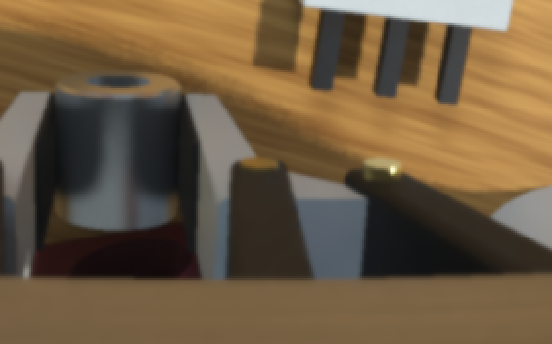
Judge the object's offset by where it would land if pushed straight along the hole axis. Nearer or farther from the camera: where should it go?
nearer
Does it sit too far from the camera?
Yes.
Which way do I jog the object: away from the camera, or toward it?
toward
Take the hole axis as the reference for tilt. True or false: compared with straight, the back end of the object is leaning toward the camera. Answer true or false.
false
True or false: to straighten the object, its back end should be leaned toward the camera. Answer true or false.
true
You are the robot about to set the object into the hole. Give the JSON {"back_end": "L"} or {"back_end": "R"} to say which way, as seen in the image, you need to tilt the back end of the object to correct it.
{"back_end": "L"}
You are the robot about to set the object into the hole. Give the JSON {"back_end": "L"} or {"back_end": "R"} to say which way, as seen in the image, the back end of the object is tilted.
{"back_end": "R"}
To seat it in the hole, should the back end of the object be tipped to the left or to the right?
left
